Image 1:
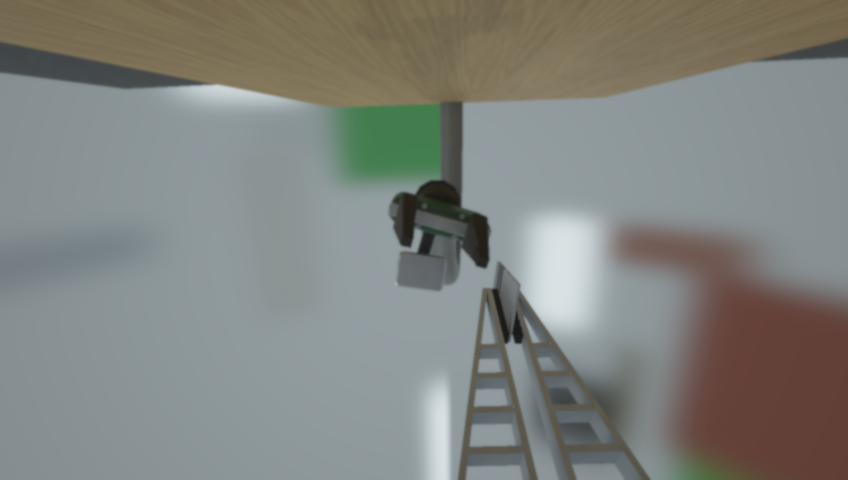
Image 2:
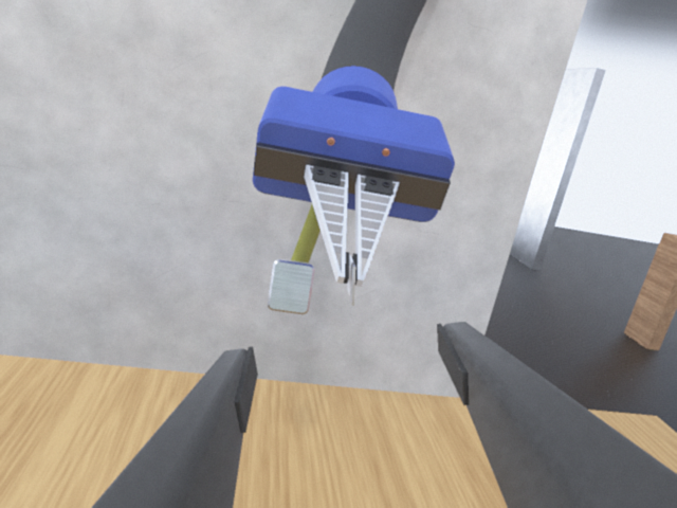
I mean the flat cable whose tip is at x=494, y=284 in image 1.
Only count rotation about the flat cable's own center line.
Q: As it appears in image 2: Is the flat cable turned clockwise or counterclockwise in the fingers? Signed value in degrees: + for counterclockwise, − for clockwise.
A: 8.7
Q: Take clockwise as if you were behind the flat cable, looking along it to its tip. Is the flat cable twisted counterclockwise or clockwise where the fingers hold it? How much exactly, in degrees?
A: Clockwise, 8.7°
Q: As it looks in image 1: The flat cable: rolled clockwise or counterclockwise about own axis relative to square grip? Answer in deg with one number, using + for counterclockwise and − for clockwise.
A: -8.7
